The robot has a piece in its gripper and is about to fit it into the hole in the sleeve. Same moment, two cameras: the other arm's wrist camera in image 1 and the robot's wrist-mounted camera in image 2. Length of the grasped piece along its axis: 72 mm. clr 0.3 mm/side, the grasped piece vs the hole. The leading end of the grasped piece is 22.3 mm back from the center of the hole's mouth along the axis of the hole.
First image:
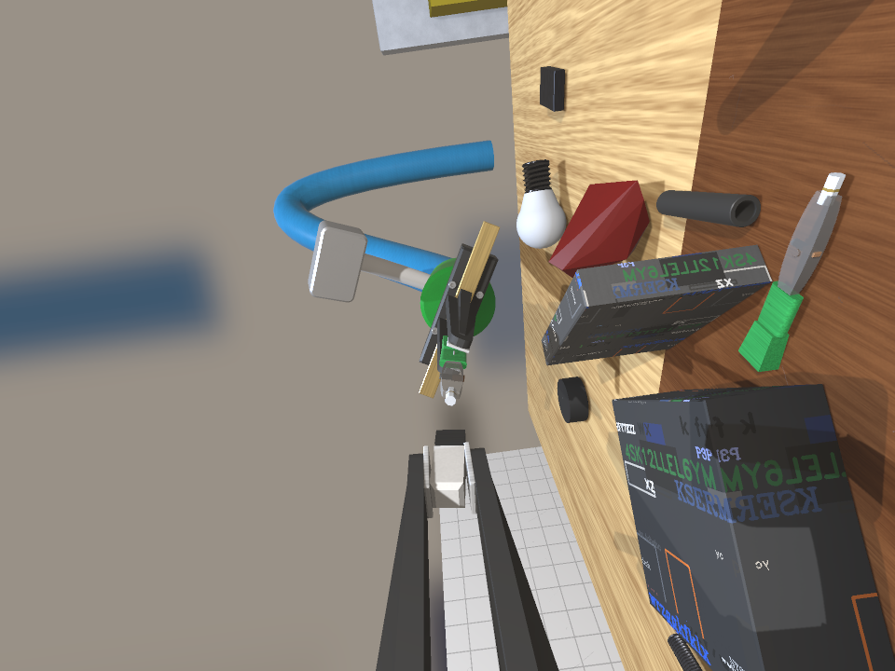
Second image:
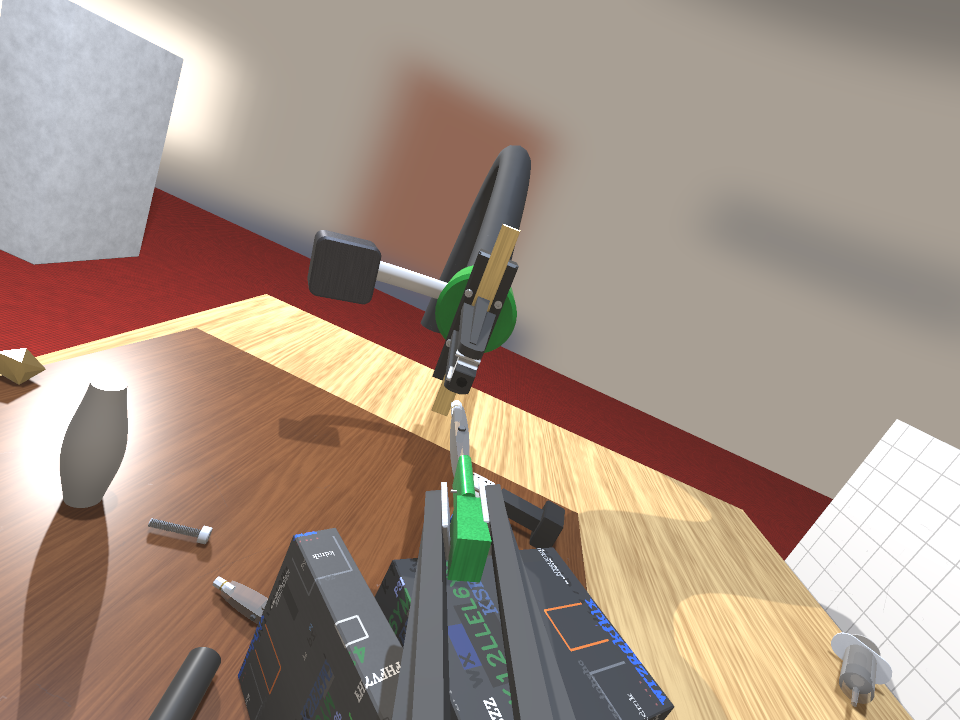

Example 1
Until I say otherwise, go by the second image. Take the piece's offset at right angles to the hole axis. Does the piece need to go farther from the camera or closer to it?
Farther from the camera, by 1 mm.
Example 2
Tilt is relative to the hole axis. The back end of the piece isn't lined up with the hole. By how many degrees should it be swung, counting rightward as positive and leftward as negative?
-9.4°
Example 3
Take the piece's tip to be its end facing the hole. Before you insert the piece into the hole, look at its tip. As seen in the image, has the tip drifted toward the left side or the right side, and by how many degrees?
The left side, 9.4 degrees
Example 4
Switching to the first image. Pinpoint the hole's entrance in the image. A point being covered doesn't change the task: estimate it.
x=451, y=440
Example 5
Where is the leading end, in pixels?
x=450, y=400
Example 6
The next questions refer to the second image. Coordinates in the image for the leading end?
x=456, y=404
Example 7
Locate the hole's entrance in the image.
x=461, y=382
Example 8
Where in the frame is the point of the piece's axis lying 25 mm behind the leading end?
x=459, y=443
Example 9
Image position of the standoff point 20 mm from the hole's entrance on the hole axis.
x=455, y=405
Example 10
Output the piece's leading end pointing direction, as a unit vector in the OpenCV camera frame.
[-0.09, -0.41, 0.91]
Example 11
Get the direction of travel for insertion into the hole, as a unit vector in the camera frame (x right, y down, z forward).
[0.08, -0.38, 0.92]
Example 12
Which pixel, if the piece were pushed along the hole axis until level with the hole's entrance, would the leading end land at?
x=462, y=379
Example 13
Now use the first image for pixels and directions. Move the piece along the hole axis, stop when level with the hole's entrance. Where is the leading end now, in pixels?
x=446, y=440
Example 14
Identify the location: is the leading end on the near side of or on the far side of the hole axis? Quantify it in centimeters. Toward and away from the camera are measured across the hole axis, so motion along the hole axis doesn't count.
0.0 cm
